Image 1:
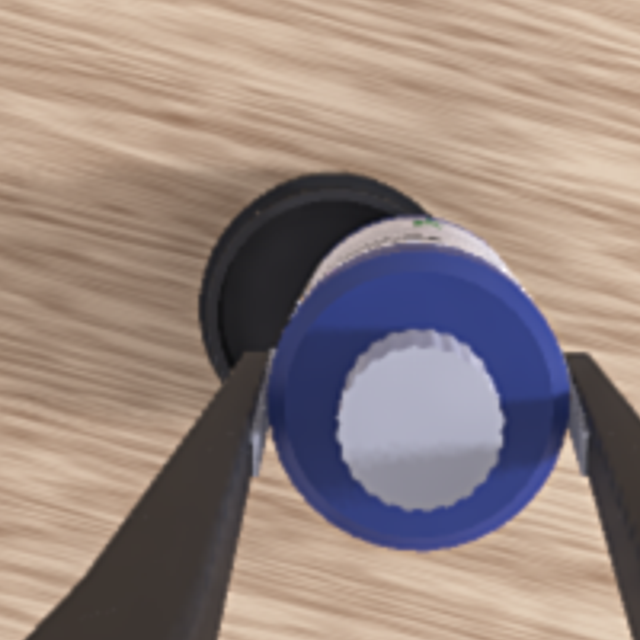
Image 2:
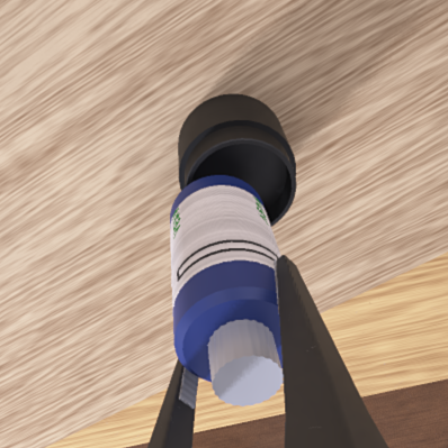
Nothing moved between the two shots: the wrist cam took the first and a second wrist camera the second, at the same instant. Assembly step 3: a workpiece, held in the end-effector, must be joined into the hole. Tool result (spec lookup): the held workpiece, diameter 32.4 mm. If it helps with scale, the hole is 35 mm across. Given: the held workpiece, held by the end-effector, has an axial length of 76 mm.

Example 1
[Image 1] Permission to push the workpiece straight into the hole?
No. Swing the workpiece's tail end 3° to the right, pivoting on its leading end. Move the workpiece 11.5 mm to the left. Then guide it straight in.
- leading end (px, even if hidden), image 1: [412, 323]
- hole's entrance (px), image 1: [334, 316]
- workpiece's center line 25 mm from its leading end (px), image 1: [414, 348]
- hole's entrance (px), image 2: [241, 191]
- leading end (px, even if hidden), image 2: [217, 215]
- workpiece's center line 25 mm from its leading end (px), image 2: [224, 255]
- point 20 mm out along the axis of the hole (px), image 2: [248, 222]
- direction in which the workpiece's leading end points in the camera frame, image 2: [-0.12, -0.54, 0.83]
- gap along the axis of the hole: 2.5 mm
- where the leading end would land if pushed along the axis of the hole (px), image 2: [216, 211]
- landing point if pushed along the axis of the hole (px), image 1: [411, 321]
